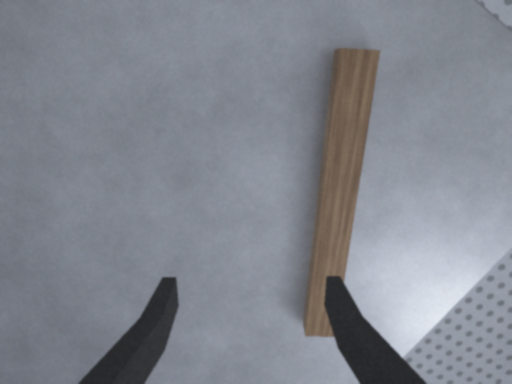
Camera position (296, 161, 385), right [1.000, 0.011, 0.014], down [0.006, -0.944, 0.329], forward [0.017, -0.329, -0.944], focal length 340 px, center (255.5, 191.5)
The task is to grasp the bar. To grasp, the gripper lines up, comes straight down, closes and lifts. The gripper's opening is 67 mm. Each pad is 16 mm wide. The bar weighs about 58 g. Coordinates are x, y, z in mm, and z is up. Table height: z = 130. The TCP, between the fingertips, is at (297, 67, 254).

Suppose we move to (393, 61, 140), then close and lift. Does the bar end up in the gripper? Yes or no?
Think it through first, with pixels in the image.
Open fingertips: (331, 209) and (416, 209)
Their height above the table: 10 mm
Way in: a finger hits the bar at (331, 221).
Answer: No
